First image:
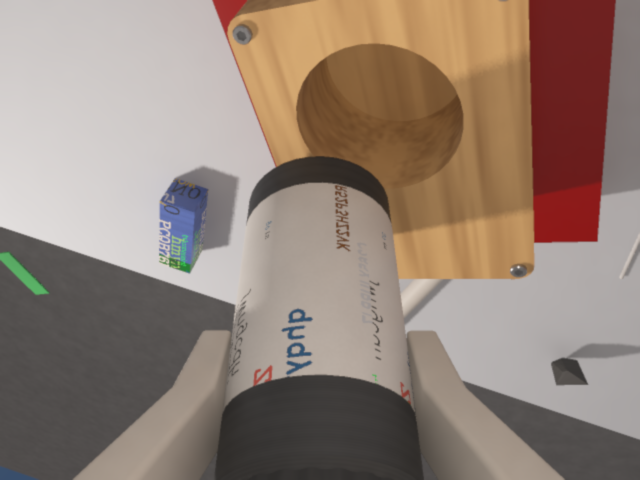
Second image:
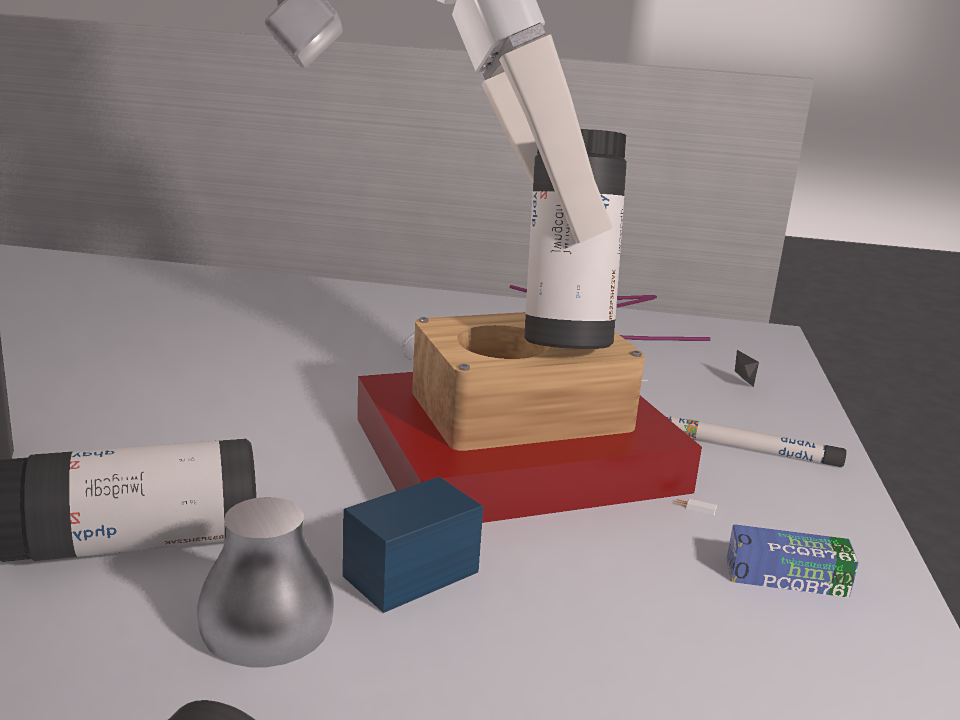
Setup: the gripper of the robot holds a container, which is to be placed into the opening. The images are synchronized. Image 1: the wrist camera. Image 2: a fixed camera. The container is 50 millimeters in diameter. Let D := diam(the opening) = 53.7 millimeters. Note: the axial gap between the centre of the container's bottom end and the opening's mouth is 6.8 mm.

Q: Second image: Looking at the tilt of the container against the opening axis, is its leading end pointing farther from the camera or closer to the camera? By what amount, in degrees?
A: Closer, 14 degrees

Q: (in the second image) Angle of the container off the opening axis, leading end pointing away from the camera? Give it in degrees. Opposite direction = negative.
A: -14
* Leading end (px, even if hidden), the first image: [318, 208]
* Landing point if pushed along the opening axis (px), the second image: [567, 354]
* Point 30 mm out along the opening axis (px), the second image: [507, 291]

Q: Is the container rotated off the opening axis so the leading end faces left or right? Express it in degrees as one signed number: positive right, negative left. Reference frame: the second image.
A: 2

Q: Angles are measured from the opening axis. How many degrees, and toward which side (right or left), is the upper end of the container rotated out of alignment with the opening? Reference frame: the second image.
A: 2° to the left
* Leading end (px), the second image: [568, 343]
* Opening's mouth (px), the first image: [377, 123]
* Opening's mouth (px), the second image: [503, 341]

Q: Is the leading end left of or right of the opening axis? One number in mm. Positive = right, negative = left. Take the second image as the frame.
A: 37

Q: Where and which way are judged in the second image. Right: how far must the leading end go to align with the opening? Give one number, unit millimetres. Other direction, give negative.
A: -37
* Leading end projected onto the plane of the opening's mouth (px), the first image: [323, 196]

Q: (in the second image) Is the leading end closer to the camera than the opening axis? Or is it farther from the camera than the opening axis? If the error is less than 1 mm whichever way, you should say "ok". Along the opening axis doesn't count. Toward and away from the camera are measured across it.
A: Closer

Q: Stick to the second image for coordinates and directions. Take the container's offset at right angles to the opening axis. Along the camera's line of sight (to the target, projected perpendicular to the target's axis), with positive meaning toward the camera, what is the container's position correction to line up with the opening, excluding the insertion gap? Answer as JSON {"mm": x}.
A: {"mm": -12}
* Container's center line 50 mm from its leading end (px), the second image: [574, 253]
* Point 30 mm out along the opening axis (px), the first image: [359, 181]
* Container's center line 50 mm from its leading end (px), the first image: [318, 322]
